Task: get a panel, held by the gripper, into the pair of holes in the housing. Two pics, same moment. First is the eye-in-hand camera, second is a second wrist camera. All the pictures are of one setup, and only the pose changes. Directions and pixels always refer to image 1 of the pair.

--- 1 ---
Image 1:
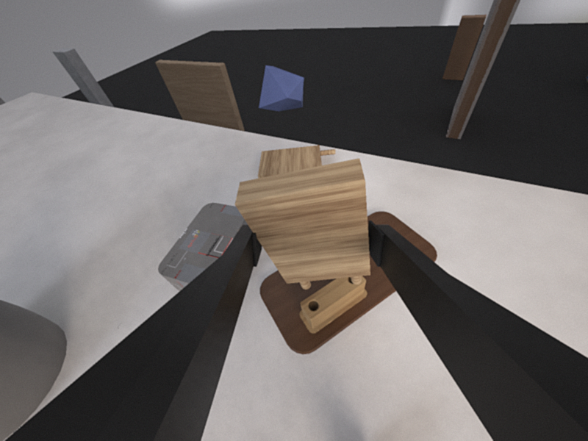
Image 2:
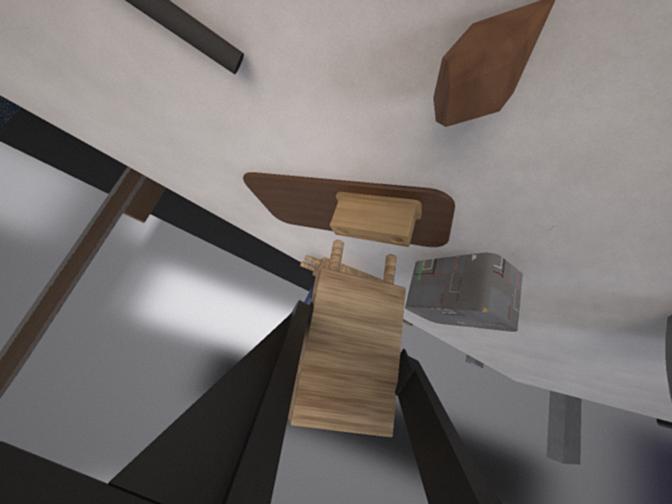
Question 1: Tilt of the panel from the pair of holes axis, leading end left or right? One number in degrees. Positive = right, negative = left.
8

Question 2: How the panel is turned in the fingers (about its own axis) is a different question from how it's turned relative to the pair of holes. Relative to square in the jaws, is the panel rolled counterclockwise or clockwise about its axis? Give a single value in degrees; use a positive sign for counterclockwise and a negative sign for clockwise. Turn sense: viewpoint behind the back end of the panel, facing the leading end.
-1

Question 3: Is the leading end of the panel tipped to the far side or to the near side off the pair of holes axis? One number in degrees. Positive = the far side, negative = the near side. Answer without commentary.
2

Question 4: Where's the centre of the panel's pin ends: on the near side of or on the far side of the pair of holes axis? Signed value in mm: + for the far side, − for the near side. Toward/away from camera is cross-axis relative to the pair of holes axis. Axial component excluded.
2

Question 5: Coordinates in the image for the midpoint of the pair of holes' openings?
[333, 291]

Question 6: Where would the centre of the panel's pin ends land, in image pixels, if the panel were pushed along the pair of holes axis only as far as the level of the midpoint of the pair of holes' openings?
[331, 287]

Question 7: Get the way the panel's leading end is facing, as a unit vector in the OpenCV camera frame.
[0.26, 0.61, 0.75]

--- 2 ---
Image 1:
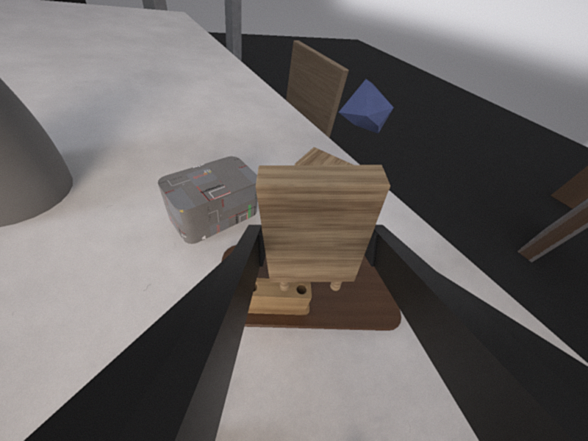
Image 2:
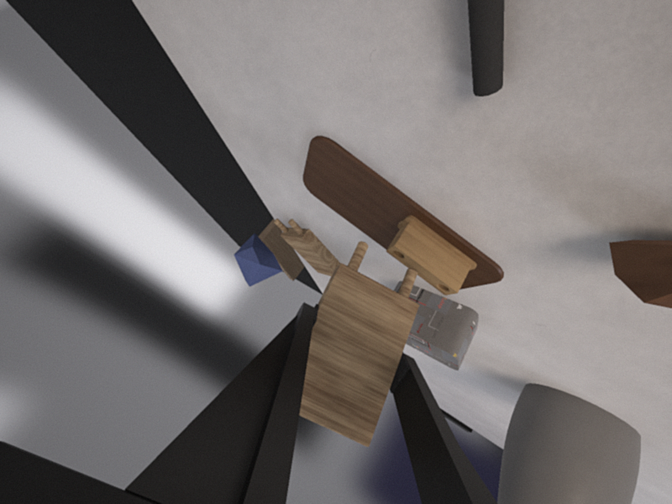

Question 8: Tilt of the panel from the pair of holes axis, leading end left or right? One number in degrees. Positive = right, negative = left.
8

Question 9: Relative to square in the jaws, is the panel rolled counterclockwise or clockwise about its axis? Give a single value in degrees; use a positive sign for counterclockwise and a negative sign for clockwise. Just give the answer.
1

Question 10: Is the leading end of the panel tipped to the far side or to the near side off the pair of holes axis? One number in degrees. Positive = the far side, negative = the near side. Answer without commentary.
3

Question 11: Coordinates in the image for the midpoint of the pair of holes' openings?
[277, 287]

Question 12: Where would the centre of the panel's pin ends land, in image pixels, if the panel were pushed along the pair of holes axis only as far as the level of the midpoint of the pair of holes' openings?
[308, 290]

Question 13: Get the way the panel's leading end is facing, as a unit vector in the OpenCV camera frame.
[0.00, 0.67, 0.74]

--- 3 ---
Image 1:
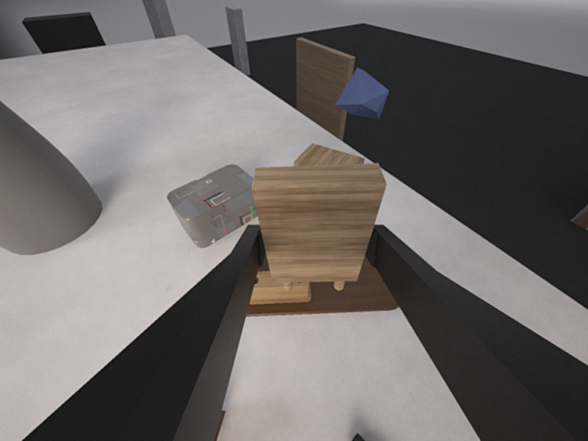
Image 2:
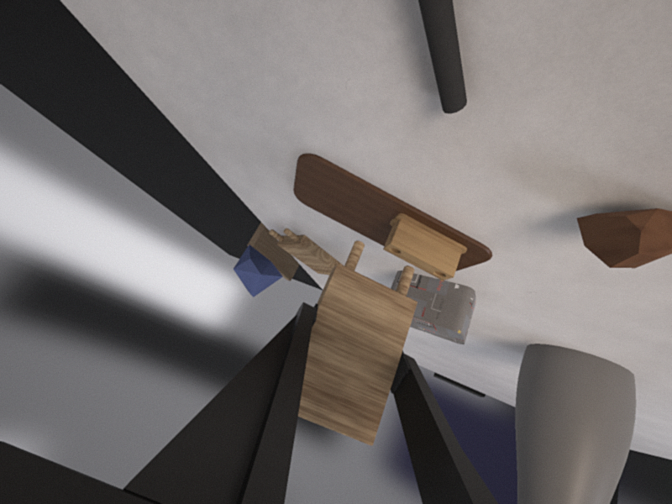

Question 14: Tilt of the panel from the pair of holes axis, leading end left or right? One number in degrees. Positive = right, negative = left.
2

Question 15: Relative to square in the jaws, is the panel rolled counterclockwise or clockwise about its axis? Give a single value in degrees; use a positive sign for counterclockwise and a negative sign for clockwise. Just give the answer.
0

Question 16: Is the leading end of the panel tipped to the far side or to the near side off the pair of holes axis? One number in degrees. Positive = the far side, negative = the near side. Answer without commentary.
0

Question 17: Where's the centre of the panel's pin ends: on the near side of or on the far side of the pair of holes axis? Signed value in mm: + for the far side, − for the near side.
-10

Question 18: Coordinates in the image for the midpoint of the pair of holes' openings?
[276, 278]

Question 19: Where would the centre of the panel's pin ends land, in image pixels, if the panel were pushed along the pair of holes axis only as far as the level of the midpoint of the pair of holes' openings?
[312, 294]

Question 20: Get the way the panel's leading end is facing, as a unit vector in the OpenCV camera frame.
[0.04, 0.67, 0.74]

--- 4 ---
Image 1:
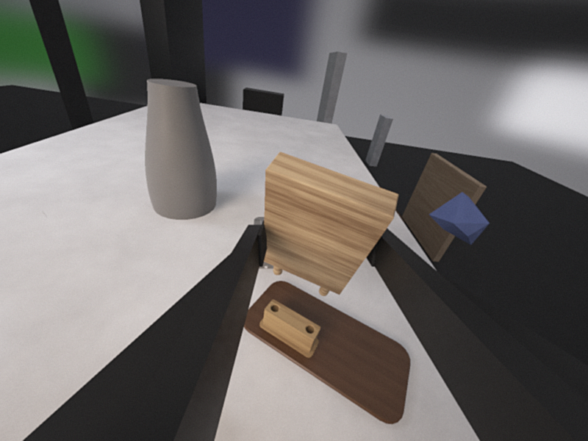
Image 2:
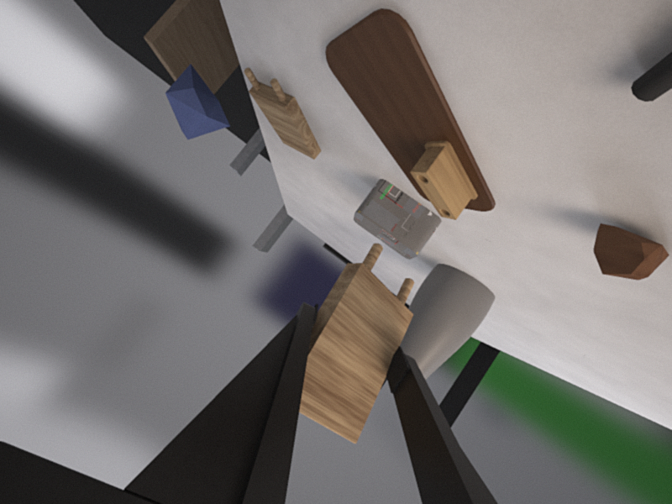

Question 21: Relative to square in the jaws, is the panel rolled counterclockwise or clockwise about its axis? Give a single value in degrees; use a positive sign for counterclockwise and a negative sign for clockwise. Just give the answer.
-23

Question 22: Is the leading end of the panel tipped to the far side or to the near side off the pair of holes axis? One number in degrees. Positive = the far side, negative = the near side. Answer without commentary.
19

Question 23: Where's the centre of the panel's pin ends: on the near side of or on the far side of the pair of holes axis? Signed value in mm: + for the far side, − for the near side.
-6

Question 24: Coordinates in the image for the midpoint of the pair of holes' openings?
[292, 318]

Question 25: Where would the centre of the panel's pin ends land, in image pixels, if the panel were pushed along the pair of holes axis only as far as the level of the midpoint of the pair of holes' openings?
[289, 326]

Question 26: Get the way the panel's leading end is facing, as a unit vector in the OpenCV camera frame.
[-0.11, 0.60, 0.79]
